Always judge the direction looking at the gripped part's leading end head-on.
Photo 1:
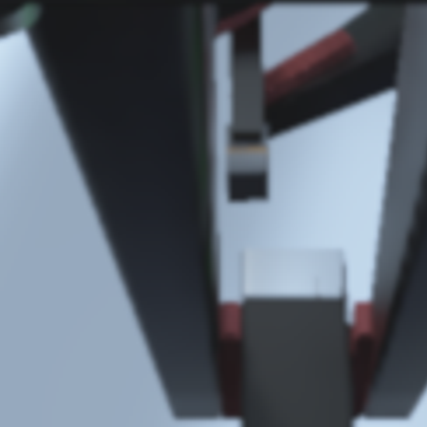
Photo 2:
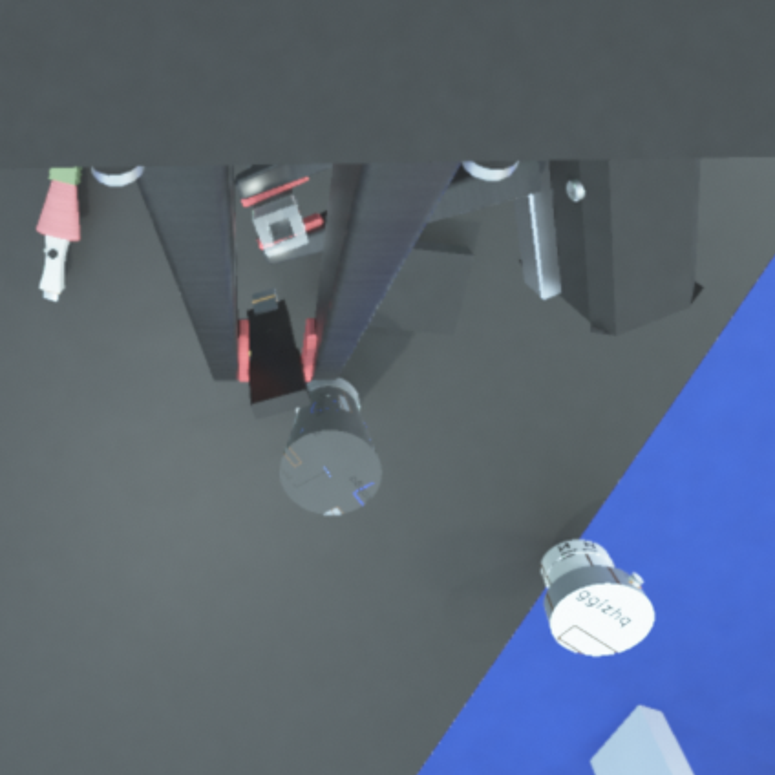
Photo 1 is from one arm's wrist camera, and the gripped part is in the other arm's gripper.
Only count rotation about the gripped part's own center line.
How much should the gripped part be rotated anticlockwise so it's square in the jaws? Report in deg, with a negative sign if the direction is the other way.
17
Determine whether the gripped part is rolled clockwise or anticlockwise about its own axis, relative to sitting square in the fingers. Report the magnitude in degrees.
clockwise, 17°
